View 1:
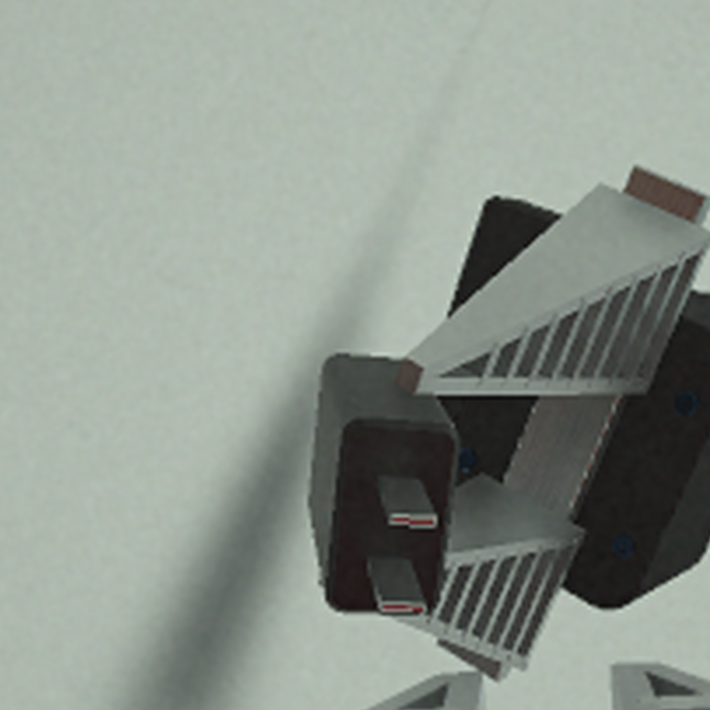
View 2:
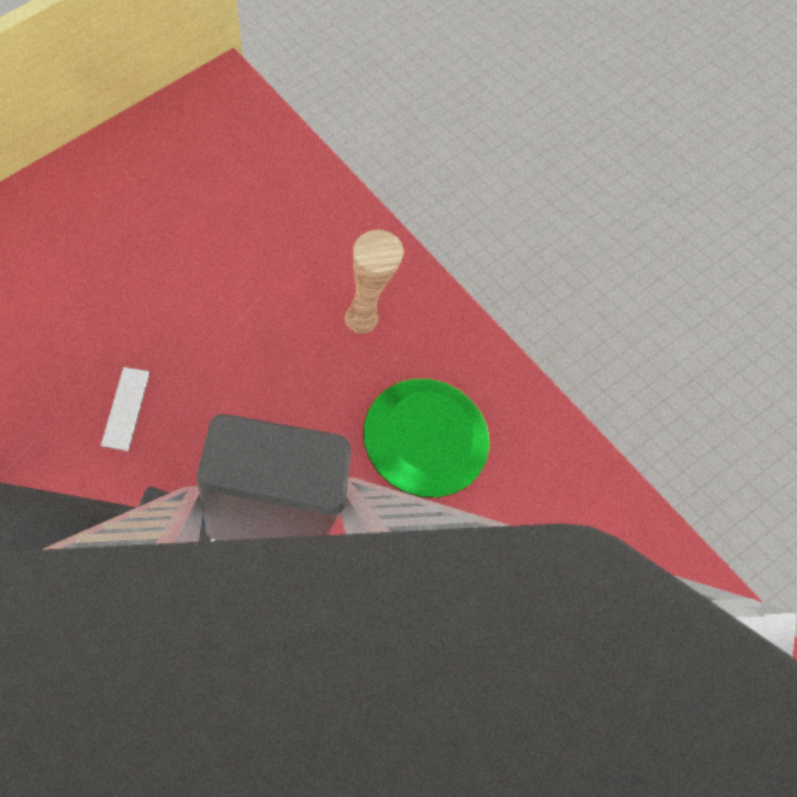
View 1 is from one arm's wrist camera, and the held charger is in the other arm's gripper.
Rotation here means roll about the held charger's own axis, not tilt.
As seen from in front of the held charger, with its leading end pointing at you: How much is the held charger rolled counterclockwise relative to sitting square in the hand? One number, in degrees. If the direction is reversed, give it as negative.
13
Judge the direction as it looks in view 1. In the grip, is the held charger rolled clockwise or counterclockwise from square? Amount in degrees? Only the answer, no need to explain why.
Counterclockwise, 13°
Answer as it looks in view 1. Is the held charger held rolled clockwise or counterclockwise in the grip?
Counterclockwise
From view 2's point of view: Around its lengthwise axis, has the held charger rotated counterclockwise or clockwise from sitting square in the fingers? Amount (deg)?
Clockwise, 13°
